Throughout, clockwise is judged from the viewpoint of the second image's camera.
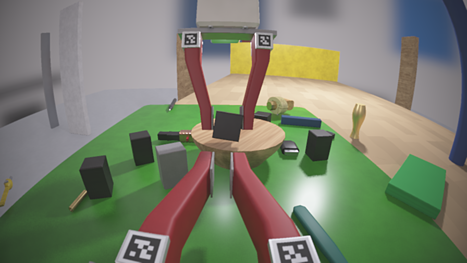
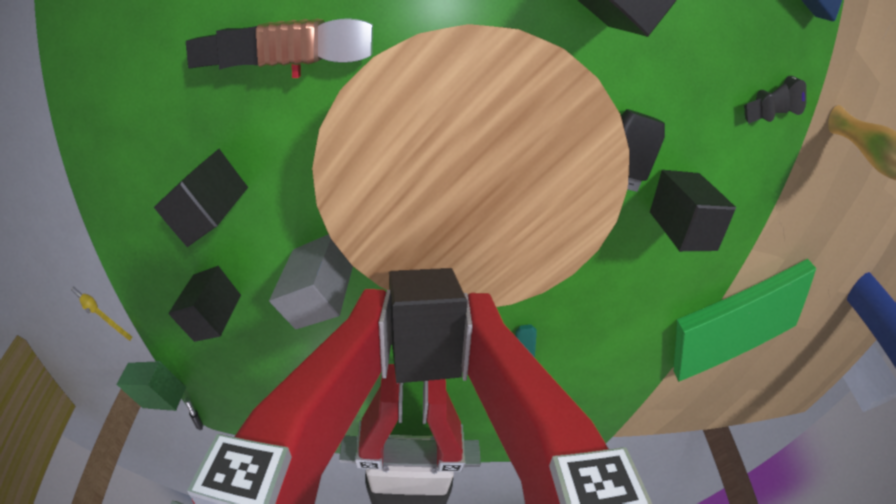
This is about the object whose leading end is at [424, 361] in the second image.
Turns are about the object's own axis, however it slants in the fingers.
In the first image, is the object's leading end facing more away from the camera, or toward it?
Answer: toward
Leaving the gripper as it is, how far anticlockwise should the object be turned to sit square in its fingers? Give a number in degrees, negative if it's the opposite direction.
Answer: -10
